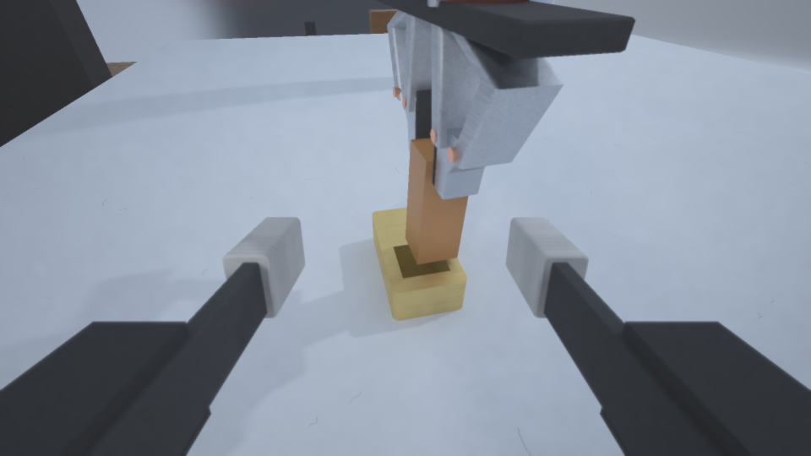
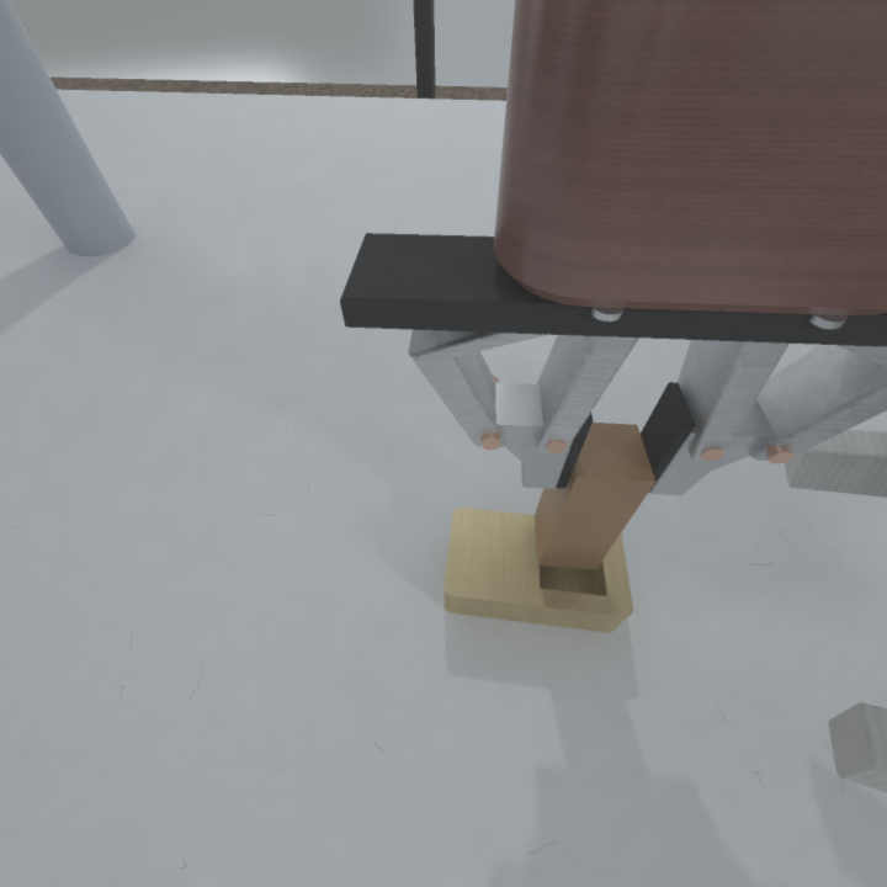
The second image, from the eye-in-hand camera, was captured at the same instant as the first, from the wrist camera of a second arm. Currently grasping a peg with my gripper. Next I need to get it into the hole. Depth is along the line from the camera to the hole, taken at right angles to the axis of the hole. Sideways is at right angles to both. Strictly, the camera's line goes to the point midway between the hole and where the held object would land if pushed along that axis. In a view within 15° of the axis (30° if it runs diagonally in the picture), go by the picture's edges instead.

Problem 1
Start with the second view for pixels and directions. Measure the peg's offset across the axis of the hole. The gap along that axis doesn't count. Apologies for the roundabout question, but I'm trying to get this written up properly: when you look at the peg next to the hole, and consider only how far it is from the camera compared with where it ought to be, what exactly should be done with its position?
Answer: Move it closer to the camera

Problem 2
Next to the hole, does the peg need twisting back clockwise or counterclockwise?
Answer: clockwise

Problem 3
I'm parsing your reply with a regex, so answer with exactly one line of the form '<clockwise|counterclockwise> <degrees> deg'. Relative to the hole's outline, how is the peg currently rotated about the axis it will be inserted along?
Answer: counterclockwise 3.3 deg

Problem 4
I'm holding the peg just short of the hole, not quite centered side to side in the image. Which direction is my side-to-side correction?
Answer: Rightward.

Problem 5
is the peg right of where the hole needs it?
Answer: no

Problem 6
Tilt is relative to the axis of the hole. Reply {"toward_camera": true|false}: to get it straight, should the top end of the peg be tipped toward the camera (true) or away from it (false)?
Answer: {"toward_camera": true}

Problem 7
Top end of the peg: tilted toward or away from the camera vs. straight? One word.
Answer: away
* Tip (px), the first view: [430, 247]
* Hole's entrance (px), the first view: [420, 258]
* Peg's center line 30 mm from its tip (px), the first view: [436, 194]
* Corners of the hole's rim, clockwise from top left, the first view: [393, 246], [436, 240], [450, 270], [402, 278]
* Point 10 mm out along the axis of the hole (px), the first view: [421, 242]
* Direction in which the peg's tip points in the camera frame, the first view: [-0.04, 0.79, 0.61]
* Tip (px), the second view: [563, 541]
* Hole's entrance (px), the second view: [570, 561]
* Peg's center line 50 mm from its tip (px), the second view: [606, 453]
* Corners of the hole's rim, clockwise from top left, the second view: [538, 529], [599, 535], [606, 596], [539, 588]
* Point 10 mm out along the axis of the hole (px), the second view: [577, 548]
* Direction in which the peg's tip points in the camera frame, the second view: [-0.02, 0.65, 0.76]
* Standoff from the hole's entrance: 3 mm
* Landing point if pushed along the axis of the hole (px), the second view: [561, 545]
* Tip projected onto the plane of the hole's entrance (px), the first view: [430, 252]

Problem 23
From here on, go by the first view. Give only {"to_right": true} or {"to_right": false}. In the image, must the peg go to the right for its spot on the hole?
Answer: {"to_right": false}

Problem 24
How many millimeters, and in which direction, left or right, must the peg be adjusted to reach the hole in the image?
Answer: 4 mm, left
